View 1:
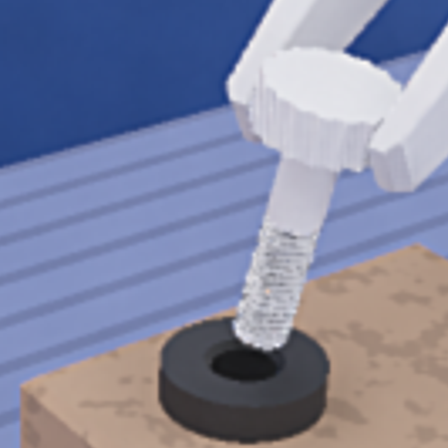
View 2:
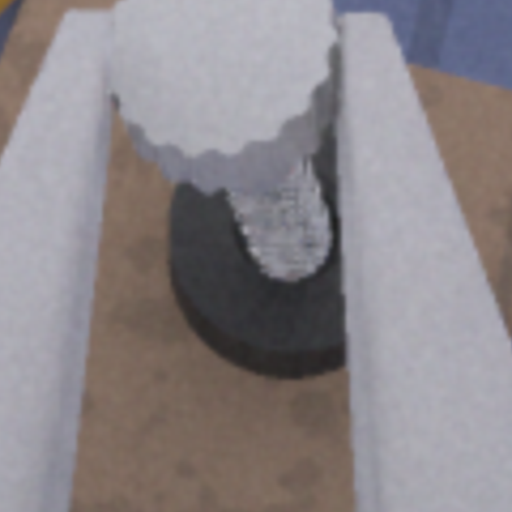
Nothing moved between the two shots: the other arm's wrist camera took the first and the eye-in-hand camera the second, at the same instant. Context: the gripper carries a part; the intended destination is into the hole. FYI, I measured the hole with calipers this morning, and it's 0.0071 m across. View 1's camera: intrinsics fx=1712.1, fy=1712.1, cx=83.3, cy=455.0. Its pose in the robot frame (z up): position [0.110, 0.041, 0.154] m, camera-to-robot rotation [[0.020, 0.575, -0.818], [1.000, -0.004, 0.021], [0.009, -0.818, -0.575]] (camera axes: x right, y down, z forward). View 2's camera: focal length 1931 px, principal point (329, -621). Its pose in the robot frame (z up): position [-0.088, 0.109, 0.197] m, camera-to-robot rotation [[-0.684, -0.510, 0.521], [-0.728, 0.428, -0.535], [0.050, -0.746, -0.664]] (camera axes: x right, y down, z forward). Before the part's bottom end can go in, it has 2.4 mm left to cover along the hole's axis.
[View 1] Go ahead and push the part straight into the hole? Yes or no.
No. Swing the part's top 10° left and 4° farther from the camera, pivoting on its tip. Move the part 1 mm left and 2 mm closer to the camera. Then push it straight in.
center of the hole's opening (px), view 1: (244, 359)
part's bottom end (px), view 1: (259, 332)
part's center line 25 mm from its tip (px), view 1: (321, 127)
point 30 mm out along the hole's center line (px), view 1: (264, 95)
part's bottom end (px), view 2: (291, 238)
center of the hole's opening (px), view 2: (292, 223)
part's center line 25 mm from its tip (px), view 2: (232, 76)
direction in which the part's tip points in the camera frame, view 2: [0.13, 0.71, 0.69]
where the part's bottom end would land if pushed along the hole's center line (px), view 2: (290, 254)
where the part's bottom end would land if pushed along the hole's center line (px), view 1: (258, 352)
